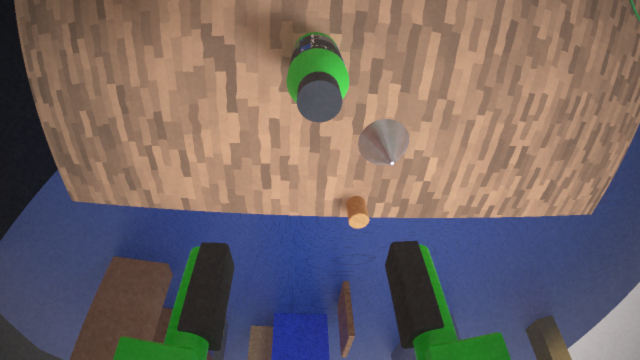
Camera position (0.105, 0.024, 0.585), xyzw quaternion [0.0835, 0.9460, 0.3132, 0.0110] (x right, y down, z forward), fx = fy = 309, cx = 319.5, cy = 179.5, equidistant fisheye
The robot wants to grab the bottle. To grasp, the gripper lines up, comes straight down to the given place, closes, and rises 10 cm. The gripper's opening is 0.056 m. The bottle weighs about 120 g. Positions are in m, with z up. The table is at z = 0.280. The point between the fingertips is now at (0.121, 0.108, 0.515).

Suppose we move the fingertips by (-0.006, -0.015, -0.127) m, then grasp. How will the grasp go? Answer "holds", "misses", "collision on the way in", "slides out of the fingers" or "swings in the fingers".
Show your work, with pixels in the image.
Open fingertips: (272, 88) and (356, 89)
Their height above the table: 0.108 m
Way in: clear.
The fingers overlap it by 0.021 m from their tips.
Width at the pads: 0.028 m
Once gripped, the pads press on it head-on.
Weight: about 120 g
Center of mass: (316, 69), 0.001 m horizontally from the middle of where it's gripped
The pads can hold that.
Answer: holds

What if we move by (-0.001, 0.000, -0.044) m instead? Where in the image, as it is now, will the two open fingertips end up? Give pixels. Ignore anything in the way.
(251, 182) and (371, 181)

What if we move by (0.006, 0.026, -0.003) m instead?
(240, 289) and (371, 288)

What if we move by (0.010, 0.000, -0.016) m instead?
(217, 227) and (356, 227)

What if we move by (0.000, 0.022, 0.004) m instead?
(249, 297) and (388, 294)

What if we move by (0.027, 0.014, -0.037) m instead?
(204, 220) and (316, 221)

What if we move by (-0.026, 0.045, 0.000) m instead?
(322, 310) and (439, 302)

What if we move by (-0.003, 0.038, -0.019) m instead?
(272, 273) and (387, 271)
